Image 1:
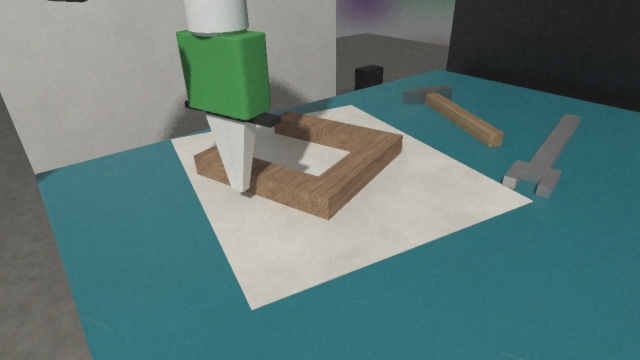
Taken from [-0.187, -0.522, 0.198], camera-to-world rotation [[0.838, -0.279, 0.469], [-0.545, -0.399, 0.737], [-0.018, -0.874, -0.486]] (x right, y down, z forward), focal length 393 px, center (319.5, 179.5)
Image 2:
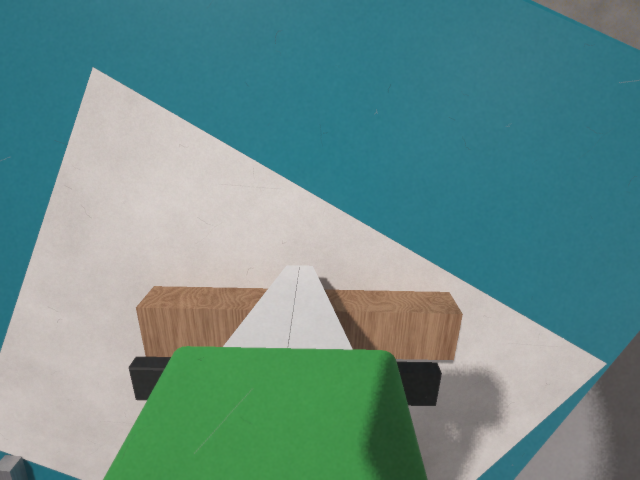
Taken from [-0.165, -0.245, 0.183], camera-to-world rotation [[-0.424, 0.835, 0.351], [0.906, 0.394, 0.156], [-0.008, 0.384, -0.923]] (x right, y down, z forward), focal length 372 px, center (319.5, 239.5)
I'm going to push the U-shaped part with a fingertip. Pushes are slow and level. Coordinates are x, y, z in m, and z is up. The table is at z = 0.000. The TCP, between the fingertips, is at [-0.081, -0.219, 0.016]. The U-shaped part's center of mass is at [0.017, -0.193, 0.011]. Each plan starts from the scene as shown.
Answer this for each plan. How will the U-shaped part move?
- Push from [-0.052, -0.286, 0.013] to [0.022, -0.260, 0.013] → It slides, and turns counterclockwise by about 20° (seen from above).
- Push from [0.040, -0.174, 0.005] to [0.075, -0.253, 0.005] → It slides, and turns clockwise by about 10° (seen from above).
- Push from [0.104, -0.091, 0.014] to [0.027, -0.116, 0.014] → It slides, and turns counterclockwise by about 15° (seen from above).
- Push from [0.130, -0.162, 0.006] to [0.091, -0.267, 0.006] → It slides, and turns clockwise by about 20° (seen from above).
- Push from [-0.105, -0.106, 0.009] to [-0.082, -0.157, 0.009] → It slides, and turns counterclockwise by about 10° (seen from above).
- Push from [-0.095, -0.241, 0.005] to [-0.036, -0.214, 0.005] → It slides along with almost no turn.
